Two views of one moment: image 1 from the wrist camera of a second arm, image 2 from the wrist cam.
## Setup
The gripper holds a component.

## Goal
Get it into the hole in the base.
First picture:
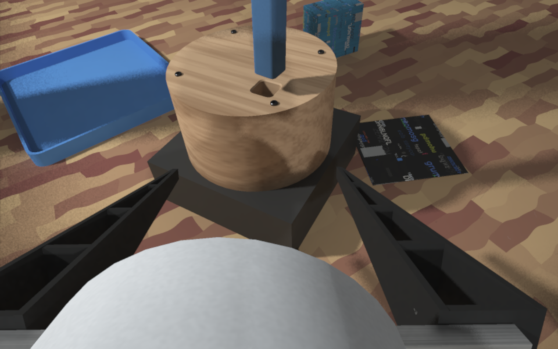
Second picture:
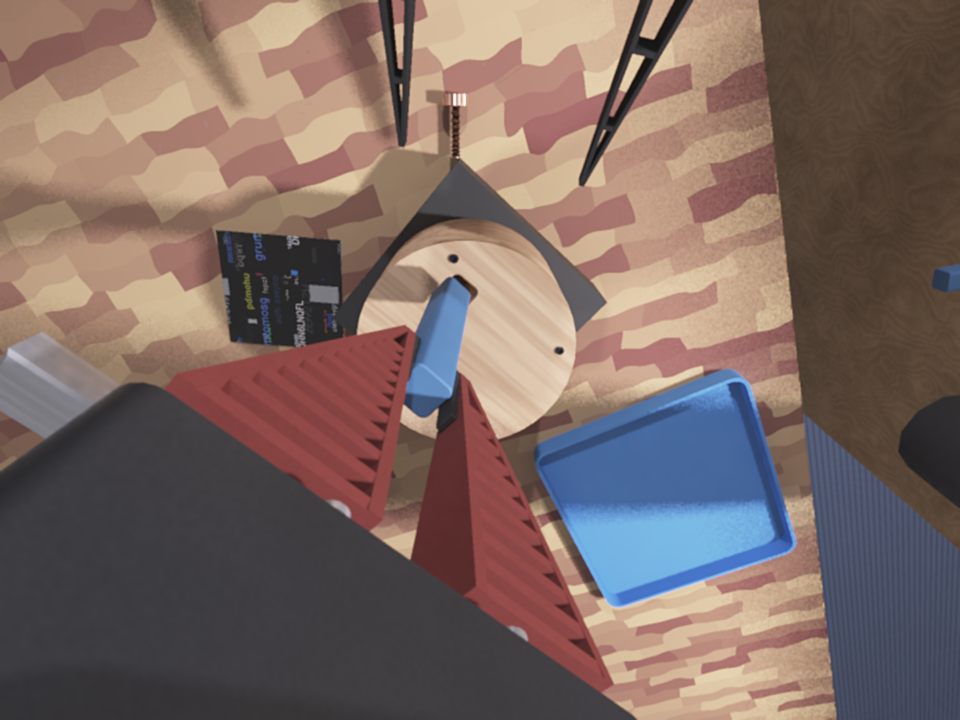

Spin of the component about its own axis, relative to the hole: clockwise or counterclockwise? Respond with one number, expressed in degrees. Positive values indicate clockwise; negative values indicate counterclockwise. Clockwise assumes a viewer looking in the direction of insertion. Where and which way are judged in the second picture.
3

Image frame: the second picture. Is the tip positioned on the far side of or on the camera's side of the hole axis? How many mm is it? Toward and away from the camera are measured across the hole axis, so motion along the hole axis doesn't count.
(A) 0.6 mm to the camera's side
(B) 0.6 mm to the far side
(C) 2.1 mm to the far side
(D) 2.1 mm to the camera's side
D

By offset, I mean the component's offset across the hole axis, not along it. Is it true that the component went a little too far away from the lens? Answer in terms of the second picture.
No
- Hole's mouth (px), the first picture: (266, 88)
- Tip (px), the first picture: (270, 71)
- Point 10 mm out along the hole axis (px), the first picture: (265, 72)
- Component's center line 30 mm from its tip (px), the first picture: (269, 16)
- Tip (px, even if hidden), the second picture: (450, 295)
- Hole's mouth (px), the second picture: (457, 293)
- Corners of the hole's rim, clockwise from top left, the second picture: (456, 272), (478, 291), (459, 313), (436, 294)
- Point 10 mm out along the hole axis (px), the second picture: (456, 299)
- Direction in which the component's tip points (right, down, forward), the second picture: [0.05, -0.42, 0.91]
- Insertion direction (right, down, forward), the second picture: [0.00, -0.42, 0.91]
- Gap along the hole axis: 11.9 mm
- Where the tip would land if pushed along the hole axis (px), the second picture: (452, 287)
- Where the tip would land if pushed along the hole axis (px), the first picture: (271, 89)

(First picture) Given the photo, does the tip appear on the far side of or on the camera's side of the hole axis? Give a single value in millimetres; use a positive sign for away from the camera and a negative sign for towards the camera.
-2.1

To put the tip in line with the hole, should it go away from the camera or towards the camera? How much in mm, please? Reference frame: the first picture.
Away, 2.1 mm
